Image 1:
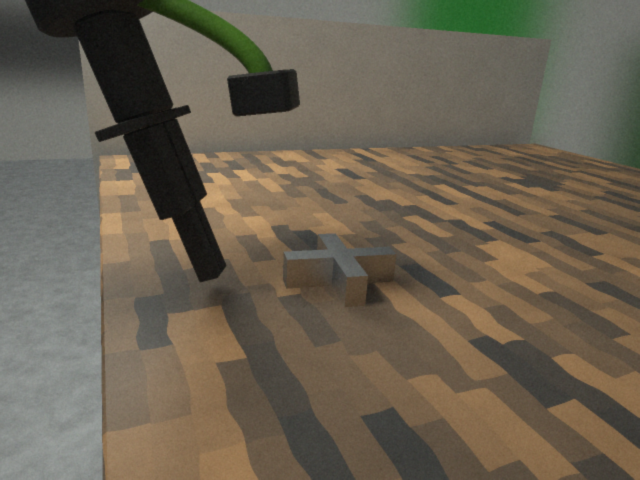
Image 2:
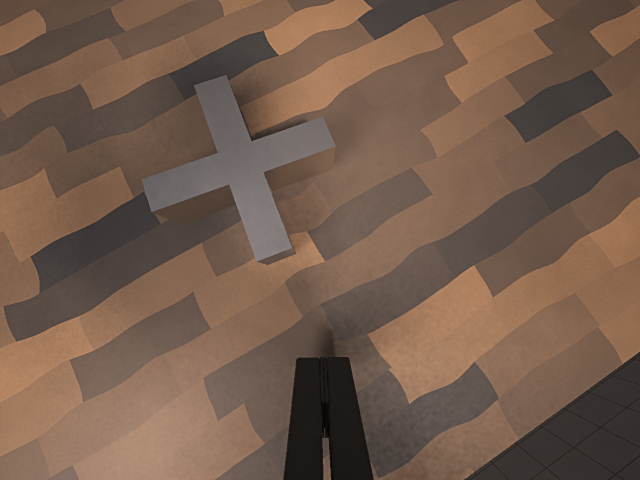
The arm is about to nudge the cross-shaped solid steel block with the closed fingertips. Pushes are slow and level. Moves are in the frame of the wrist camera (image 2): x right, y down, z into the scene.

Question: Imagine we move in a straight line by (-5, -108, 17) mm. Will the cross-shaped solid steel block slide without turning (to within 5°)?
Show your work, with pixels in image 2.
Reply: The push goes from (322, 372) to (312, 127).
In image 2, it goes mostly up.
The center of mass is at (247, 173).
The push's line passes right of the center of mass.
Pushing up, right of the center of mass, turns it counterclockwise.
Answer: No.

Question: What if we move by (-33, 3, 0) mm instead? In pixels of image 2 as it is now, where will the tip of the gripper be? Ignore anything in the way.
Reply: (241, 379)

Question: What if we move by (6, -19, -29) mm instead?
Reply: (342, 359)
